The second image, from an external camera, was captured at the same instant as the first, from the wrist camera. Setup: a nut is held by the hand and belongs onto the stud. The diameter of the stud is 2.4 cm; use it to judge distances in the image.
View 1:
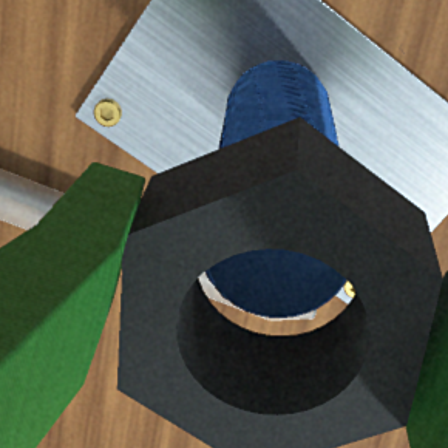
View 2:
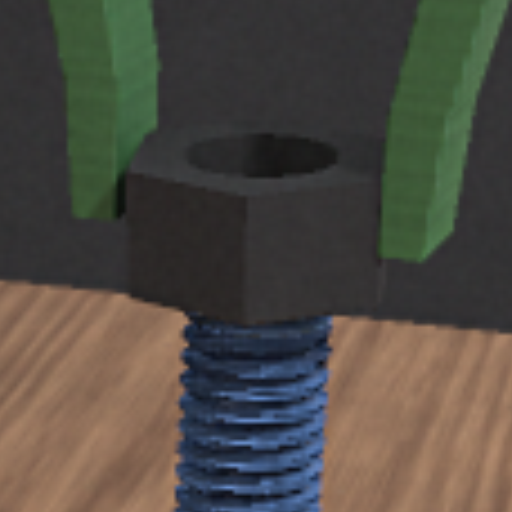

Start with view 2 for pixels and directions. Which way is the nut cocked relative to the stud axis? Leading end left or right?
right
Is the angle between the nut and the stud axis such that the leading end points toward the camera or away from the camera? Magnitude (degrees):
away, 1 degree
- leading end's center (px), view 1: (279, 264)
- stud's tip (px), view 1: (278, 253)
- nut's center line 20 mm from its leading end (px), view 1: (272, 334)
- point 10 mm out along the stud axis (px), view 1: (279, 283)
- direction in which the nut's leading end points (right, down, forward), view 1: [0.04, -0.49, 0.87]
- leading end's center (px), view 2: (259, 281)
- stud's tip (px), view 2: (258, 304)
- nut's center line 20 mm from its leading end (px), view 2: (261, 157)
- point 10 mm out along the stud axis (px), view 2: (262, 243)
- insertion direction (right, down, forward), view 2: [-0.03, 0.93, 0.36]
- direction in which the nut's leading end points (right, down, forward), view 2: [0.01, 0.93, 0.37]
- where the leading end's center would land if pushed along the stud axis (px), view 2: (258, 304)
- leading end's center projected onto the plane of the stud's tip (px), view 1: (279, 253)
